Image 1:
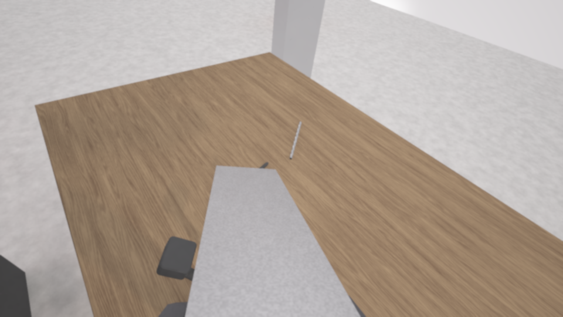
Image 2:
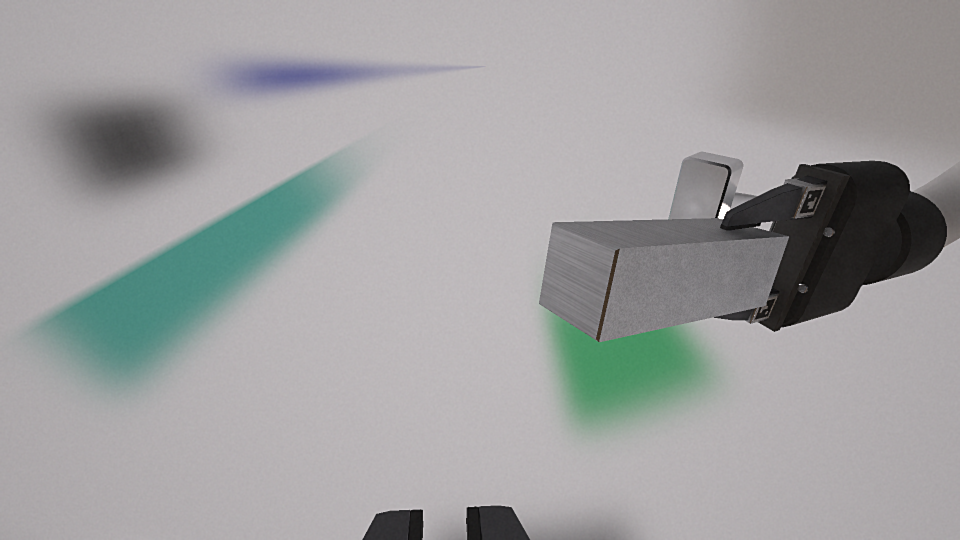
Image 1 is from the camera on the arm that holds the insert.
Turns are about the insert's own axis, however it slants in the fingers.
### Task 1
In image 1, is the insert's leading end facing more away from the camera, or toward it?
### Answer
away
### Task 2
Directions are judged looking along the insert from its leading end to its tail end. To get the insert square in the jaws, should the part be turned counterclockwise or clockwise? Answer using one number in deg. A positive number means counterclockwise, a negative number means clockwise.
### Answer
-6
